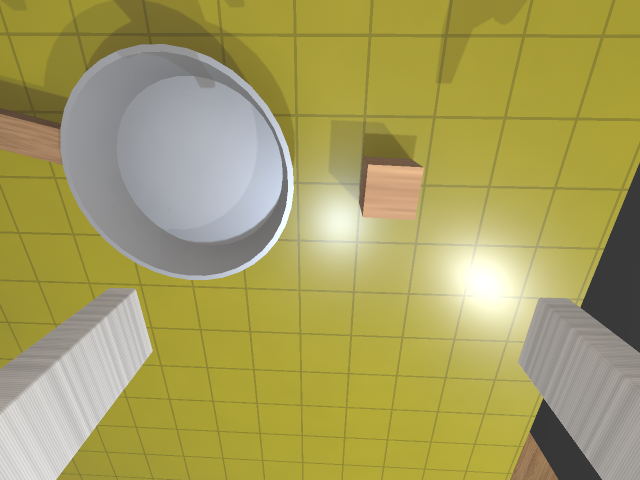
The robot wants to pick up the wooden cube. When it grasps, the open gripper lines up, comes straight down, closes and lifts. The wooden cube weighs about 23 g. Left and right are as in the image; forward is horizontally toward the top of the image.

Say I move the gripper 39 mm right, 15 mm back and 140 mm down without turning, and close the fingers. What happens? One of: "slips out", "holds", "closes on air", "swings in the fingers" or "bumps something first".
holds

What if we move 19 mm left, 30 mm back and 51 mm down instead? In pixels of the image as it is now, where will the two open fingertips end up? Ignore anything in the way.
[179, 305] and [404, 311]

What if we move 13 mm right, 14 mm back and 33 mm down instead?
[231, 299] and [504, 305]

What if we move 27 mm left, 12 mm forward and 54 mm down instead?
[147, 219] and [394, 222]

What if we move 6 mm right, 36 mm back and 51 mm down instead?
[233, 316] and [458, 322]

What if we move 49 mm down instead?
[209, 249] and [459, 253]

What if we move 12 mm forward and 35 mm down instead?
[190, 235] and [480, 240]

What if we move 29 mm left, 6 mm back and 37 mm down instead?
[128, 273] and [392, 279]
